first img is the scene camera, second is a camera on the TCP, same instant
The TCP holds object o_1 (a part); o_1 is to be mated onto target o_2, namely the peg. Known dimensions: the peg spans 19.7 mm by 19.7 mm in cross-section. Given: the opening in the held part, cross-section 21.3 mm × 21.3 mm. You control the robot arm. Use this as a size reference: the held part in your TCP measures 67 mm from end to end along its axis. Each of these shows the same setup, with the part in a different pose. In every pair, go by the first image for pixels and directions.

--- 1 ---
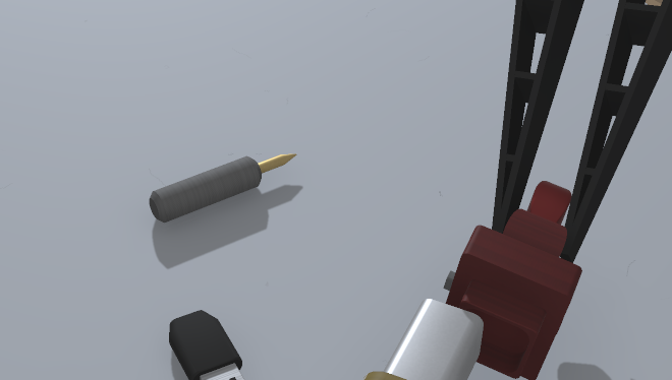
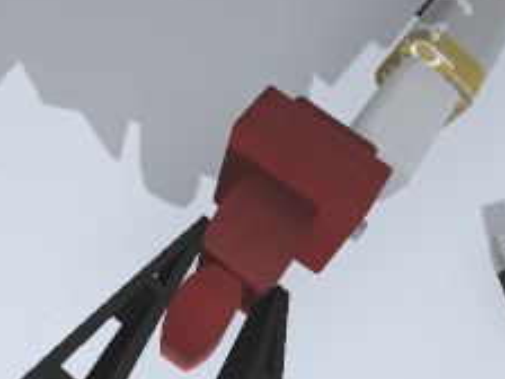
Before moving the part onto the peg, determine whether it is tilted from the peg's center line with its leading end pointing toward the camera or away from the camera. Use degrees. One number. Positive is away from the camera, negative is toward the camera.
1
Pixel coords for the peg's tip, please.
[450, 329]
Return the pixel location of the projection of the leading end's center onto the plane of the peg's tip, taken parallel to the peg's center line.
[488, 344]
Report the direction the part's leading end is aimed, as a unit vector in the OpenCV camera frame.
[-0.40, 0.59, -0.71]

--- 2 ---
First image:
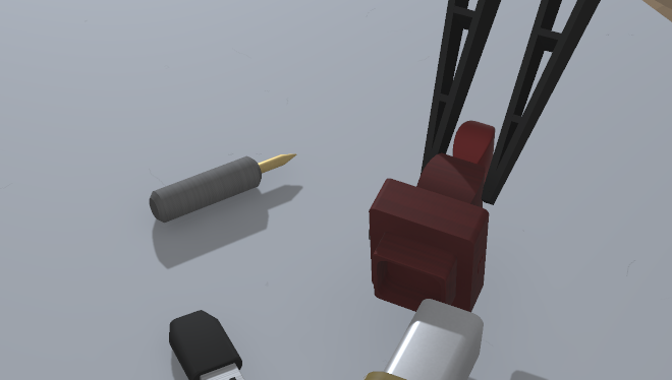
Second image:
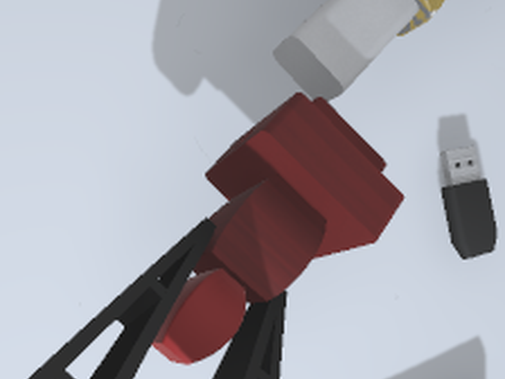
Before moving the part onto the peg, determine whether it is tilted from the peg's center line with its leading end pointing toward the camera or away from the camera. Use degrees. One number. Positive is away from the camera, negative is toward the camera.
11
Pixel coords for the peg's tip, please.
[450, 329]
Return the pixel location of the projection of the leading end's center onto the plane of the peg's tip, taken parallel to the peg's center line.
[397, 308]
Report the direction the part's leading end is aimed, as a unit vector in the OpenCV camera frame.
[-0.42, 0.70, -0.59]

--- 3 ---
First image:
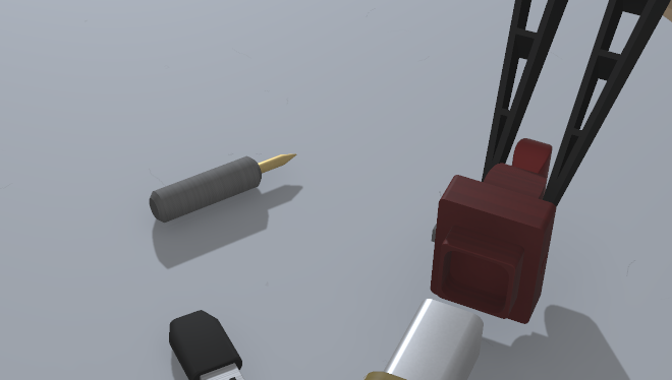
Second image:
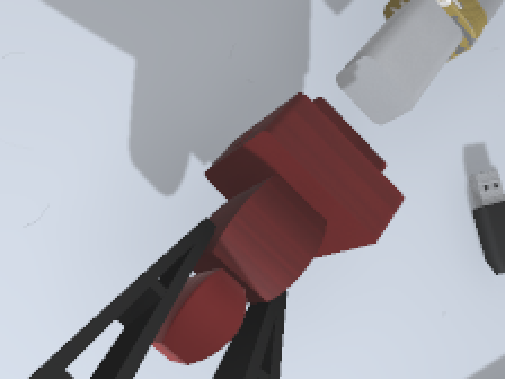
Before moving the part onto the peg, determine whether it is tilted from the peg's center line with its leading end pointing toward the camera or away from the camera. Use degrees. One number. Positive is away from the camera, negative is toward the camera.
0
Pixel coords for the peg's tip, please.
[450, 329]
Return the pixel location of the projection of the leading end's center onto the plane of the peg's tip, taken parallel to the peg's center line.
[450, 329]
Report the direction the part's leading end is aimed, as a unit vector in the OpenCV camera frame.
[-0.42, 0.56, -0.72]

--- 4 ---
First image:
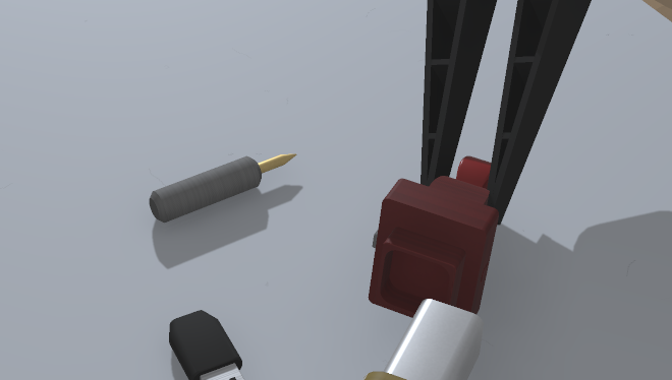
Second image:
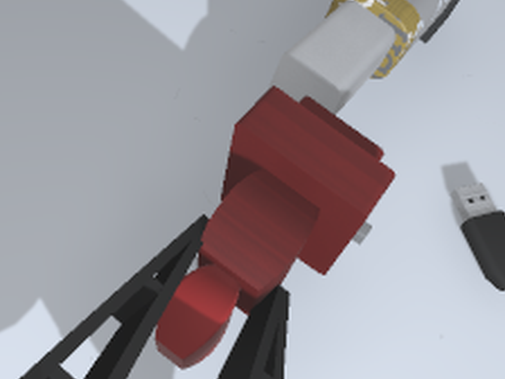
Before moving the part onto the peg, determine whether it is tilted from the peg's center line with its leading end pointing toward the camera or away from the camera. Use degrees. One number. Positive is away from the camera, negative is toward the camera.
-8
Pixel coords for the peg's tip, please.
[450, 329]
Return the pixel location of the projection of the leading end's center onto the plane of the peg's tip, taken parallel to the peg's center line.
[401, 306]
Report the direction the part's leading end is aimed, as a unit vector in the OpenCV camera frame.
[-0.40, 0.45, -0.80]
